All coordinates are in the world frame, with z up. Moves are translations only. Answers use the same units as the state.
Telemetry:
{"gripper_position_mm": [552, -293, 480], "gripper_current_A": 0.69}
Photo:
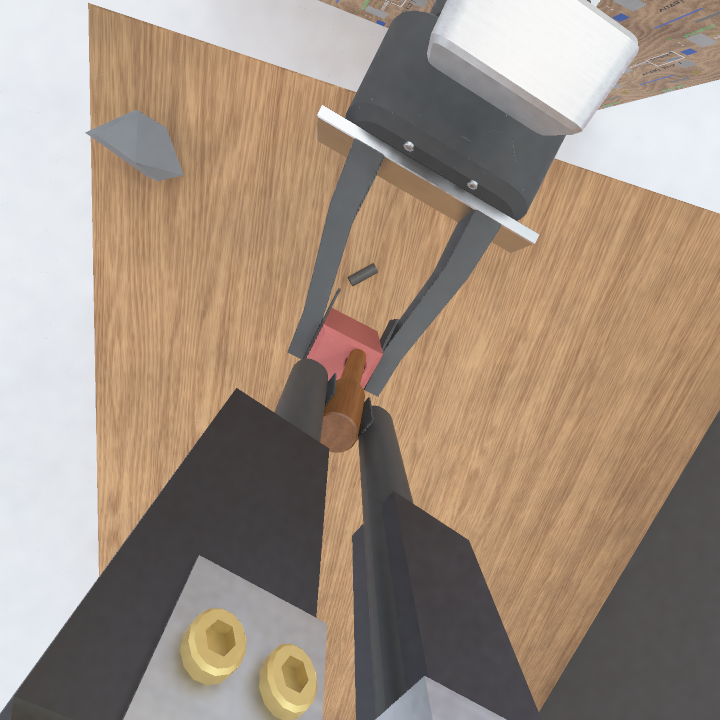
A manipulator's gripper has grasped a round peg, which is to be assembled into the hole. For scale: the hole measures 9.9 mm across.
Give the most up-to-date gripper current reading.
0.69 A

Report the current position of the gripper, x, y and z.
[552, -293, 480]
